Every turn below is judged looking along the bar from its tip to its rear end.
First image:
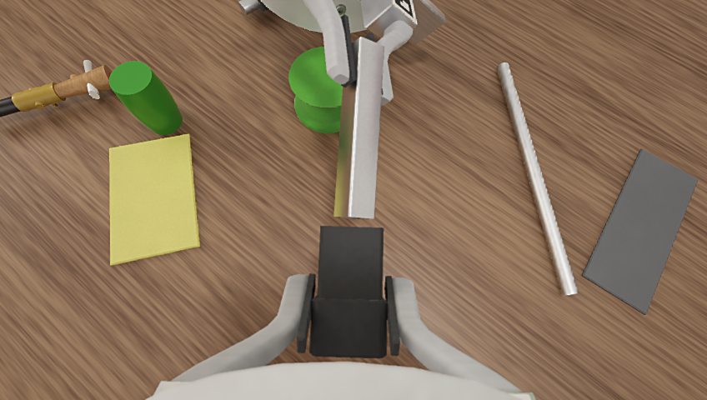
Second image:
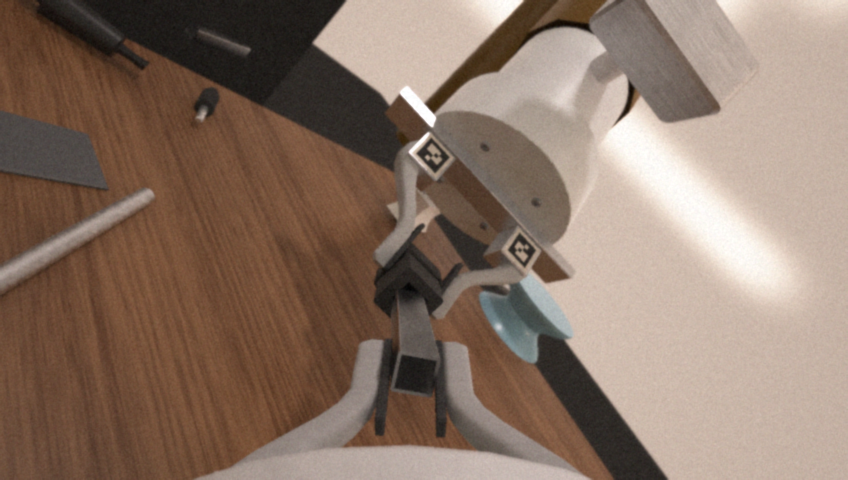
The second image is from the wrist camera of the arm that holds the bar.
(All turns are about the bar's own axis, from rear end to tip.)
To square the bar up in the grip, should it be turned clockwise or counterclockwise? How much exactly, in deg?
Clockwise, 10°
